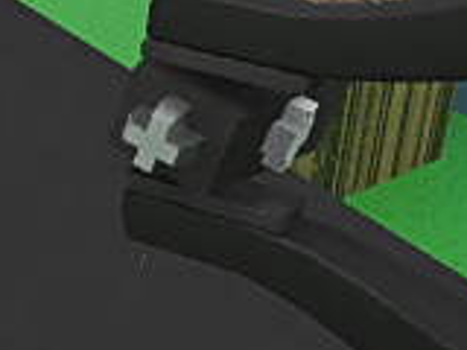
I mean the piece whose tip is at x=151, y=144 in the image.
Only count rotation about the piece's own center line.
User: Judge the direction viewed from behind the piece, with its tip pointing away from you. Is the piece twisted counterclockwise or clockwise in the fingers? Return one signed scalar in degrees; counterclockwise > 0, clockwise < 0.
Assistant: 14
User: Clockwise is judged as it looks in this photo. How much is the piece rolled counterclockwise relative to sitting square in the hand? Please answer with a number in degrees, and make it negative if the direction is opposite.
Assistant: -14
